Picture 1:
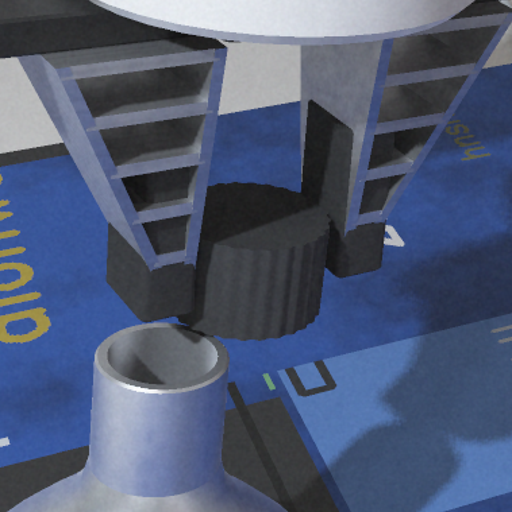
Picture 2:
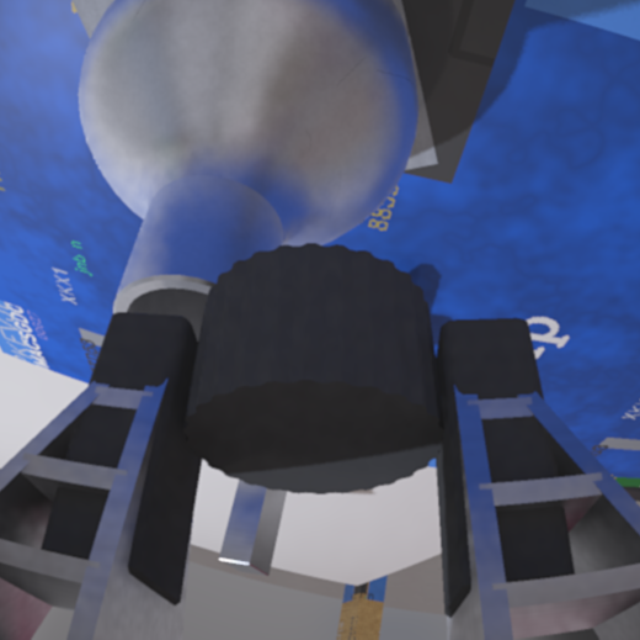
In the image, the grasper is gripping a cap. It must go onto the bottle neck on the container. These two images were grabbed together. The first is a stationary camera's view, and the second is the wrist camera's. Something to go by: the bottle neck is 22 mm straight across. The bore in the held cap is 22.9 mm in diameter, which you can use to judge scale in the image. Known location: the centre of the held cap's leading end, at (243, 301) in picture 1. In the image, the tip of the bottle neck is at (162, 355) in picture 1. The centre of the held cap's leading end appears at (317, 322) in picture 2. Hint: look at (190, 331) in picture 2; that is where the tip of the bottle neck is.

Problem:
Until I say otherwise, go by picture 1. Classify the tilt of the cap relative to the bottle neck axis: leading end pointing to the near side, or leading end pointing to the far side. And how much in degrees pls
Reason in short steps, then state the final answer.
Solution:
Leading end at (243, 301)
10 mm back along its center line: (248, 250)
If it were straight, that would be at (247, 250)
The difference has a component of 0.3 px to the far side
At about 2.68 px/mm, that's 0.3 / 2.68 = 0.1 mm
Its back end leans asin(0.1 / 10) = 1° that way, so its leading end points to the near side
Answer: 1° to the near side
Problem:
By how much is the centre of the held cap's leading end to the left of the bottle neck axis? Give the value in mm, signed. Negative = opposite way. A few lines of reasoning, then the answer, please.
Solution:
Leading end at (243, 301), bottle neck at (162, 355)
Gap along the axis ≈ 2.9 mm
Pushed straight on, it lands at (241, 316)
Its miss has a component of 75.4 px right
Scale that way ≈ 5.95 px/mm
Offset = 75.4 / 5.95 = 12.7 mm
Answer: -12.7
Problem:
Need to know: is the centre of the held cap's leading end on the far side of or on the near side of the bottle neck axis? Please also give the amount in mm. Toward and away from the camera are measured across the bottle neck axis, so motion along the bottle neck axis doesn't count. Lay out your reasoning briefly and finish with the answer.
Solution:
Picture 1: leading end at (243, 301), bottle neck at (162, 355)
Picture 2: leading end at (317, 322), bottle neck at (190, 331)
Let g be the gap along the axis, d the offset away from picture 1's camera, and s the offset to the right in picture 1
s ≈ 12.7 mm
In picture 1 it looks 9.5 mm out along the axis: 0.86 g + 0.52 d - 0.01 s = 9.5
In picture 2 it looks -4.5 mm out along the axis: 0.82 g - 0.56 d + 0.08 s = -4.5
Solving: g = 2.8 mm, d = 13.9 mm
Answer: 13.9 mm to the far side
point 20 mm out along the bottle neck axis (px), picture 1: (170, 247)
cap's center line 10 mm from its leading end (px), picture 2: (315, 393)
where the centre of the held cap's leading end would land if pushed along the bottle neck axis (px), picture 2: (318, 303)
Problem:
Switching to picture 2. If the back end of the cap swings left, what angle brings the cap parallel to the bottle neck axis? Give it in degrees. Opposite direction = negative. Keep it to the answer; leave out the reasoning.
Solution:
1
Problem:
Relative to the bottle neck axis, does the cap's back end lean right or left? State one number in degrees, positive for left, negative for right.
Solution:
-1
